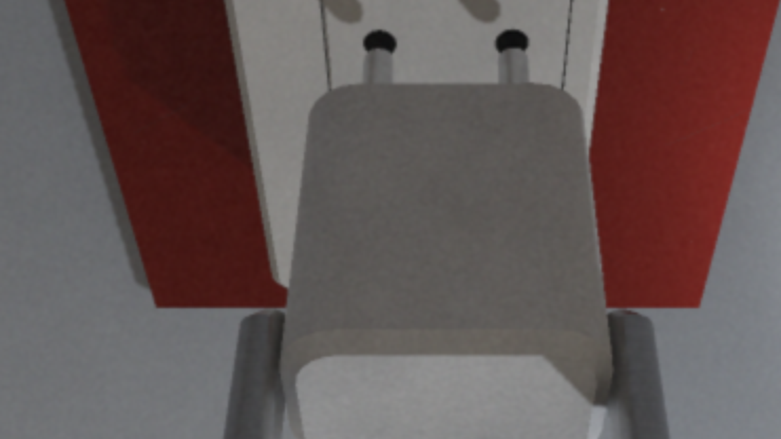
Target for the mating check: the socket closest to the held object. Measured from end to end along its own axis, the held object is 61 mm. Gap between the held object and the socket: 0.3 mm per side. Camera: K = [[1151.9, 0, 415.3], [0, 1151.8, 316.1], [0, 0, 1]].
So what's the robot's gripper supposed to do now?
It's lined up and straight, so guide it straight in.

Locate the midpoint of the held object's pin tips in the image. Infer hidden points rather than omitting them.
(445, 58)

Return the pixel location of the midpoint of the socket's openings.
(445, 43)

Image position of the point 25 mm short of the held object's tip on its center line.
(445, 180)

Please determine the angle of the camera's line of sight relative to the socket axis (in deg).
37

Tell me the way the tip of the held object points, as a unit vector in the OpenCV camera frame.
[0.02, -0.77, 0.64]

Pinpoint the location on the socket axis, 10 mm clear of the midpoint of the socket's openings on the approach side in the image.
(445, 88)

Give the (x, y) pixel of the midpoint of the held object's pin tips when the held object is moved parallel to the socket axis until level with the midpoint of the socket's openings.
(445, 43)

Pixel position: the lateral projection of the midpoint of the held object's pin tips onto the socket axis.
(445, 58)

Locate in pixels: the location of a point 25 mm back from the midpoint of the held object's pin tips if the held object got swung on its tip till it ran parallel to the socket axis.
(445, 180)
